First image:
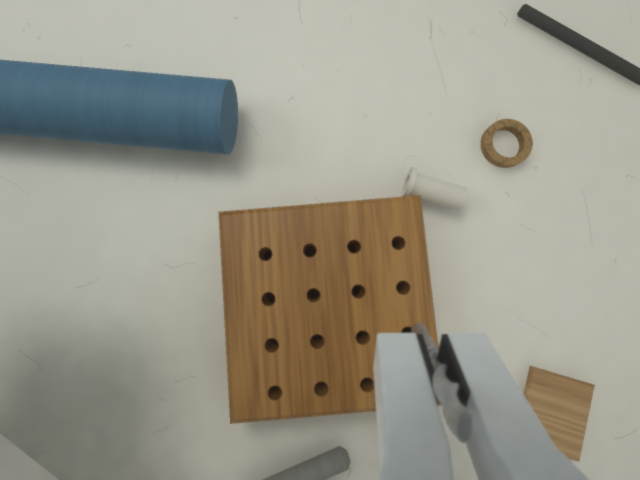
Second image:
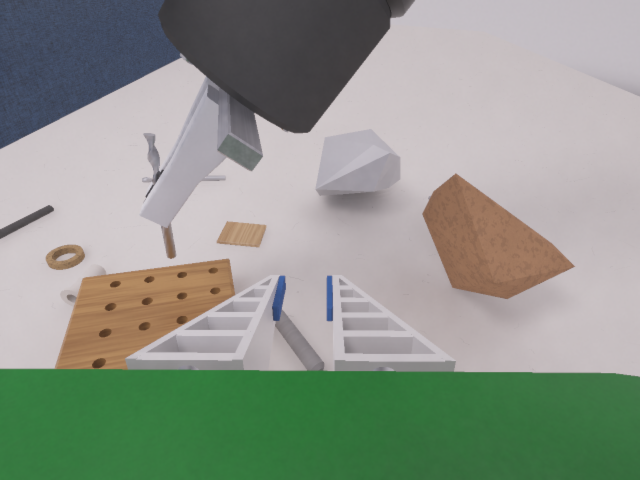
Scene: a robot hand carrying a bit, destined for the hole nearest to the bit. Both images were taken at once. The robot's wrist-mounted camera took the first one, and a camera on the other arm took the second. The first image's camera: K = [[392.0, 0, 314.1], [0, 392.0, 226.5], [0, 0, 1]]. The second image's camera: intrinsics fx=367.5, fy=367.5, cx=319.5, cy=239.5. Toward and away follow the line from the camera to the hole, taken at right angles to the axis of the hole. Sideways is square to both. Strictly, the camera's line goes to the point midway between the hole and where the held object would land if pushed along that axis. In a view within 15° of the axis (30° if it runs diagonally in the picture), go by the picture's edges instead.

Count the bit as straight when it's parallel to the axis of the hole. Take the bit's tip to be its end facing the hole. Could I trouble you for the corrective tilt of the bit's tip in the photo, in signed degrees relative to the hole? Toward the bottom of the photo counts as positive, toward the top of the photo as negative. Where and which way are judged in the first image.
+8°
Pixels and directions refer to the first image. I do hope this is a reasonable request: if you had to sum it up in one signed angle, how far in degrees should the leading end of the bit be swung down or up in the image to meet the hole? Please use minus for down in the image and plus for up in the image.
-8°
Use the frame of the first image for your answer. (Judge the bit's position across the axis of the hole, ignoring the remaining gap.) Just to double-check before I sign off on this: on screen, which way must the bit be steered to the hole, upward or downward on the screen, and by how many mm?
Downward, 2.9 mm
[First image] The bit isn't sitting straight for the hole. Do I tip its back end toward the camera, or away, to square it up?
Away
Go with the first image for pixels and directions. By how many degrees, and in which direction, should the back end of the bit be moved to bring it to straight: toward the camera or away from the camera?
6°, away from the camera
